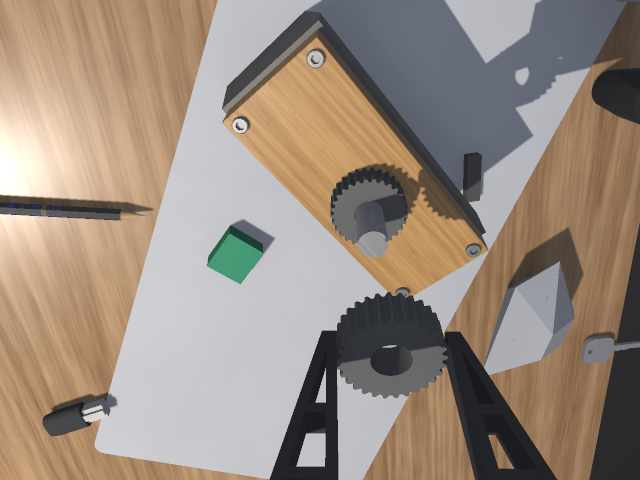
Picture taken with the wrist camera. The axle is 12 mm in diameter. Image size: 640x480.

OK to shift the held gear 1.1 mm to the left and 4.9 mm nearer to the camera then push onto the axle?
Yes. It's already straight, so go ahead.
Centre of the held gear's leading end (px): [388, 333]
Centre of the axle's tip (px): [373, 244]
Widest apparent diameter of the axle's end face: 31 px
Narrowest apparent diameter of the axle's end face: 26 px
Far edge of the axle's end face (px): [374, 257]
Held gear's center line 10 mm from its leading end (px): [390, 356]
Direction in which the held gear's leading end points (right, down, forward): [0.03, -0.54, 0.84]
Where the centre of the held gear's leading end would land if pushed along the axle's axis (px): [377, 254]
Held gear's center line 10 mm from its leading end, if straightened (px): [391, 356]
